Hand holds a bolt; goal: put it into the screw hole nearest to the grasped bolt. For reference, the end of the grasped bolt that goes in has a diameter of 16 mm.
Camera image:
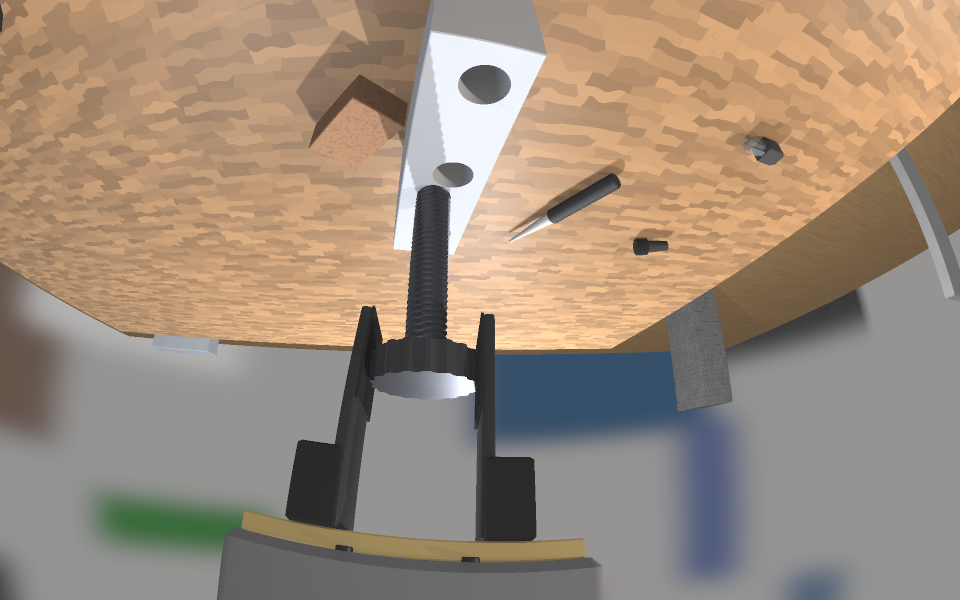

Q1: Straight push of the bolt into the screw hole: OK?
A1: Not yet. Swing the bolt's back end 7° away from the viewer, pivoting on its tip. Shift the bolt 0.0083 m to the right and 0.0143 m toward the viewer. Then slide it straight in.
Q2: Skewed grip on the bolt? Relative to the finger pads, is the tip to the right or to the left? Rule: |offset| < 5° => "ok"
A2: ok
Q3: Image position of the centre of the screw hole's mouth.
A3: [453, 175]
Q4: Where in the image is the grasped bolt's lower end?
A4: [433, 196]
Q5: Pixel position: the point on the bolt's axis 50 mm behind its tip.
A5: [427, 291]
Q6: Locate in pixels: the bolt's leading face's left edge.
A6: [417, 195]
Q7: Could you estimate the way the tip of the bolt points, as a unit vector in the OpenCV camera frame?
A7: [-0.02, -0.89, 0.46]
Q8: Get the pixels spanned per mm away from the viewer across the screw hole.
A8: 1.4
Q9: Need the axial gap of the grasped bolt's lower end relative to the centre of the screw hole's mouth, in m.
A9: 0.0011 m
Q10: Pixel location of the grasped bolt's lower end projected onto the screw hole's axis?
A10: [453, 177]
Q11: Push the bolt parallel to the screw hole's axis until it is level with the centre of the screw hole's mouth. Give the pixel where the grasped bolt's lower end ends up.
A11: [433, 194]
